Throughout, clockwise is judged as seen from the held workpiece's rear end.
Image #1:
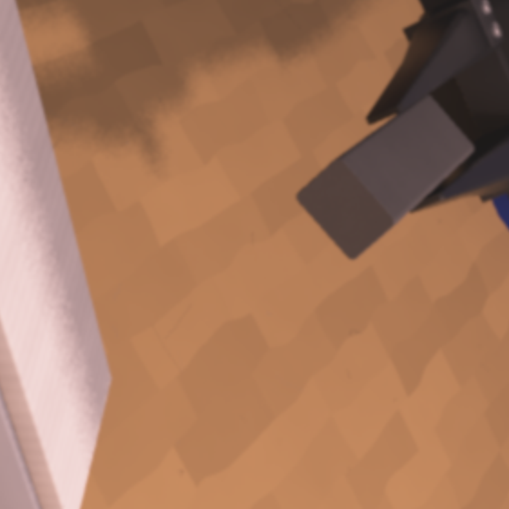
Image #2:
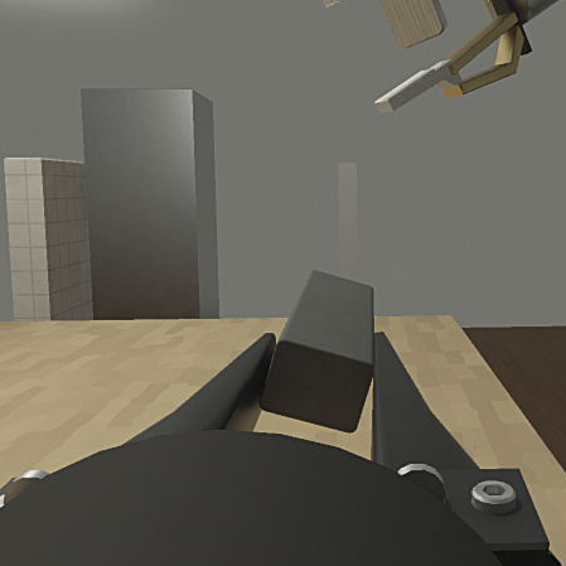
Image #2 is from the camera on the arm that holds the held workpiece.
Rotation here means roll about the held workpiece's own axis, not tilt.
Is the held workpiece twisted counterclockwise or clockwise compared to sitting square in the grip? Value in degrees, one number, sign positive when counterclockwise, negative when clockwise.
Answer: -17

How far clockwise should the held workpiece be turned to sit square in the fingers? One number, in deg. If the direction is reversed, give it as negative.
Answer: -17

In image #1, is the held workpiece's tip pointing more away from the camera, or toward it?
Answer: toward
